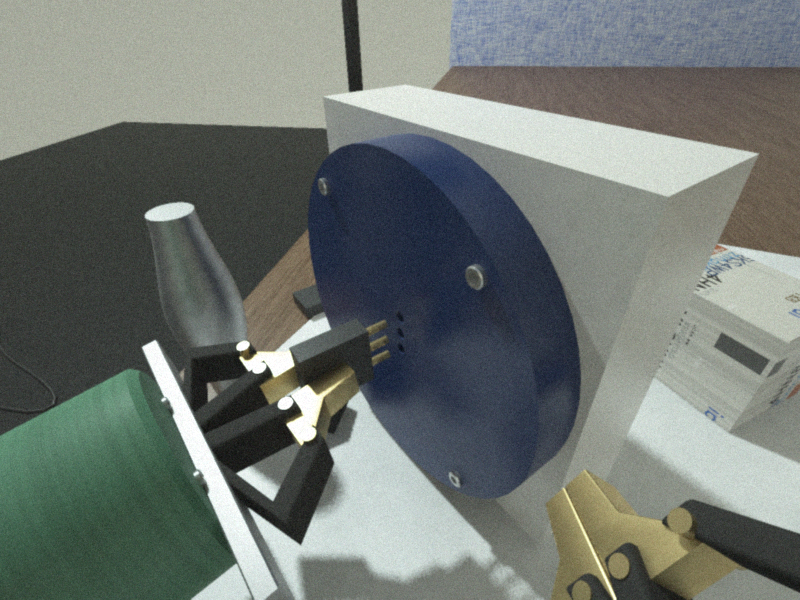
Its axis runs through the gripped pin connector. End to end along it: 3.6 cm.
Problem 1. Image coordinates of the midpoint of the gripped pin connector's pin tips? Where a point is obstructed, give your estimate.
(387, 339)
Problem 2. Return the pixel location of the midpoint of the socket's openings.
(400, 333)
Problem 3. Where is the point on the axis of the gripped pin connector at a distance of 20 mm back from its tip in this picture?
(341, 360)
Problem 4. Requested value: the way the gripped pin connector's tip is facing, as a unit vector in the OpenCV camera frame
[0.84, -0.36, 0.41]
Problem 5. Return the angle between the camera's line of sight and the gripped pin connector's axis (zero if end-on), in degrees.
69.8°
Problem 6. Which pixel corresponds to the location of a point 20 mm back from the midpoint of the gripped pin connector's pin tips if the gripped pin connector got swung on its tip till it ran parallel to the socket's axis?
(342, 360)
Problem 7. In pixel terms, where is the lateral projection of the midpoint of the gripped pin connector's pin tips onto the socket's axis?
(387, 339)
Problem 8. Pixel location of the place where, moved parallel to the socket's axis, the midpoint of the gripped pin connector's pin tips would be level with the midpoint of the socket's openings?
(399, 332)
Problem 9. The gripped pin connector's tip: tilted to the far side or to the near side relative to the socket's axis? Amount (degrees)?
Near side, 4.0°
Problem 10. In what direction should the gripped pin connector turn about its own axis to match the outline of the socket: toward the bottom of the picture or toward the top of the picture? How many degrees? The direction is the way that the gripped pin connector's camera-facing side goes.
Up, 0.6°
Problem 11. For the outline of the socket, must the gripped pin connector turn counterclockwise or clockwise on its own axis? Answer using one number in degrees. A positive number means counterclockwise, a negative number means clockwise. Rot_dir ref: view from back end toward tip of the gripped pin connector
0.6
